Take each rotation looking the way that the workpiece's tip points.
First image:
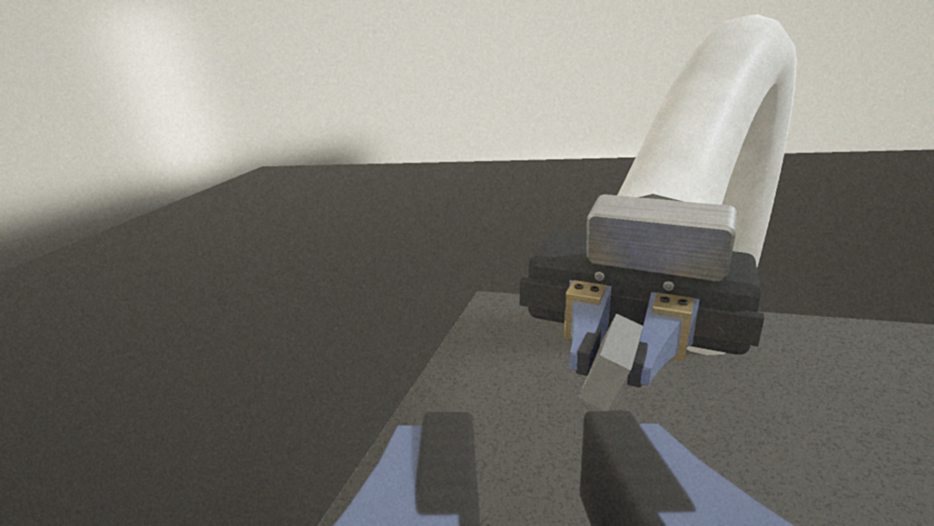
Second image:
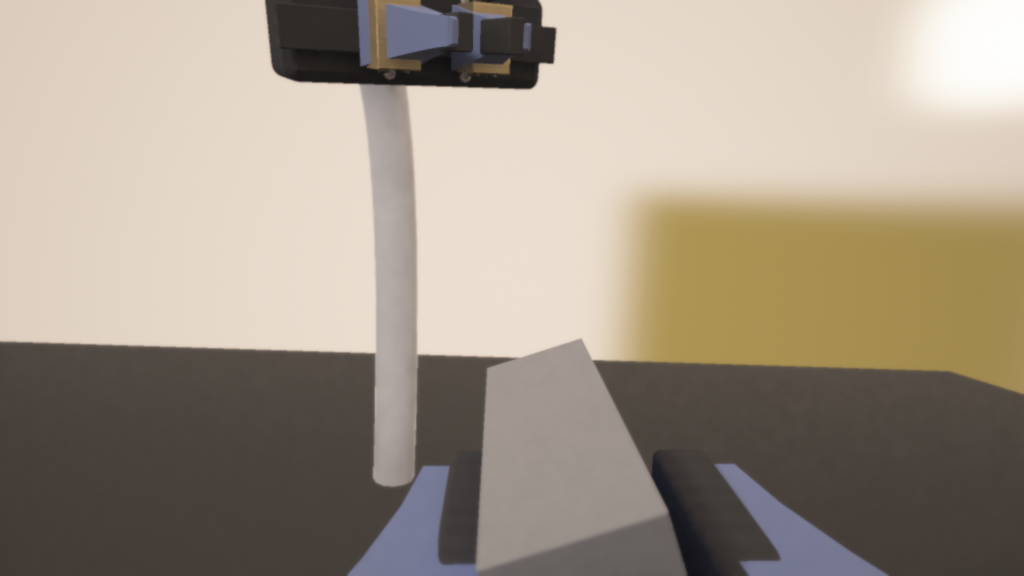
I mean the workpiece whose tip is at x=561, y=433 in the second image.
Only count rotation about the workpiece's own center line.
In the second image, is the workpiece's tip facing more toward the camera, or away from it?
away
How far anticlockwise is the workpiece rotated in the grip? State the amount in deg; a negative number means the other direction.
+18
